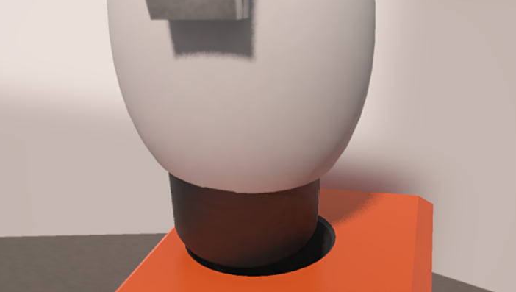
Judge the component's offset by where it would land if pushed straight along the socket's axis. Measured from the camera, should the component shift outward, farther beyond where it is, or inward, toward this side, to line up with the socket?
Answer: Inward

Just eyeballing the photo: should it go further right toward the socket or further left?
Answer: It should go further right.

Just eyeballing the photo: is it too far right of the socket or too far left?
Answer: It's too far left.

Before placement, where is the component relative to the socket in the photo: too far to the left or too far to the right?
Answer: It's too far to the left.

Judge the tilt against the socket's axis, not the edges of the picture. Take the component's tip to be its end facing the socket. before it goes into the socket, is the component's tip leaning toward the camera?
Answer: no

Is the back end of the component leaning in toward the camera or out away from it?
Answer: toward

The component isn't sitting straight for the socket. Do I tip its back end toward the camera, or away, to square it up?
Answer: Away
